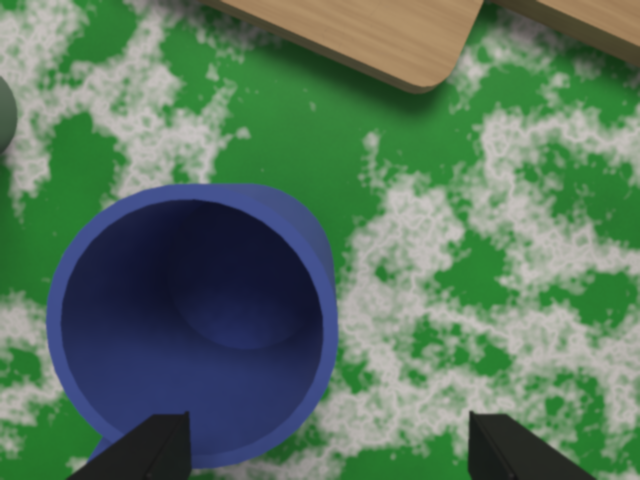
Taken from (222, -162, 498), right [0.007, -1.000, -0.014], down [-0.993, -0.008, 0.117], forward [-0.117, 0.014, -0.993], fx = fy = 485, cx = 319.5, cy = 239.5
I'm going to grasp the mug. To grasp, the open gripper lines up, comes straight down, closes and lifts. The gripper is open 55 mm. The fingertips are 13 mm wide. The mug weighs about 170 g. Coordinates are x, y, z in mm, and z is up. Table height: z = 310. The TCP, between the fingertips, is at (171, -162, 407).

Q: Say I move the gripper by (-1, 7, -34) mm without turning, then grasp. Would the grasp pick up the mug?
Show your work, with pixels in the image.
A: Open fingertips: (201, 379) and (406, 378)
Their height above the table: 64 mm
Way in: clear.
The fingers overlap it by 15 mm from their tips.
Width at the pads: 13 mm
Once gripped, the pads press on it head-on.
Weight: about 170 g
Center of mass: (219, 305), 32 mm horizontally from the middle of where it's gripped
The pads can hold that.
Answer: Yes.
